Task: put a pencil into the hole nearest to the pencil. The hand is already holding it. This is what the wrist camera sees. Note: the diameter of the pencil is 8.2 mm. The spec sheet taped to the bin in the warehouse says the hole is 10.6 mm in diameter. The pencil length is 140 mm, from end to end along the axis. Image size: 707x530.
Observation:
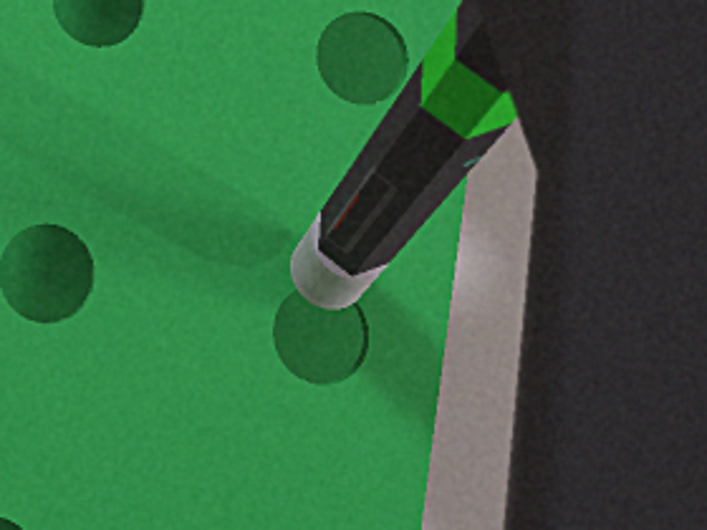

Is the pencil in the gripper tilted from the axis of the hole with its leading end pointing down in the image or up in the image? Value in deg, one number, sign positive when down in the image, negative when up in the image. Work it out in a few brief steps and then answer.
Leading end at (326, 273)
50 mm back along its center line: (450, 112)
If it were straight, that would be at (491, 299)
The difference has a component of 187.8 px up in the image
At about 12.9 px/mm, that's 187.8 / 12.9 = 14.6 mm
Its back end leans asin(14.6 / 50) = 17° that way, so its leading end points down in the image
=> 17
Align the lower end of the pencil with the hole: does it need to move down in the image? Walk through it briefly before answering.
Leading end at (326, 273), hole at (321, 334)
Gap along the axis ≈ 3.1 mm
Pushed straight in, it lands at (319, 272)
Its miss has a component of 62.0 px up in the image
Scale that way ≈ 9.54 px/mm
Offset = 62.0 / 9.54 = 6.5 mm
=> yes
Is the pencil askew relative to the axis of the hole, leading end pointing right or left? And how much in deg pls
right, 2°
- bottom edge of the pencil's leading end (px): (330, 302)
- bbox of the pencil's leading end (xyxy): [297, 244, 355, 302]
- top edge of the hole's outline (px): (318, 283)
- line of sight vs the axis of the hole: 15°
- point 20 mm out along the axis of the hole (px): (373, 349)
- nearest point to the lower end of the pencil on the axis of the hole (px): (328, 336)
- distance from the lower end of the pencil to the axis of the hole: 6.5 mm
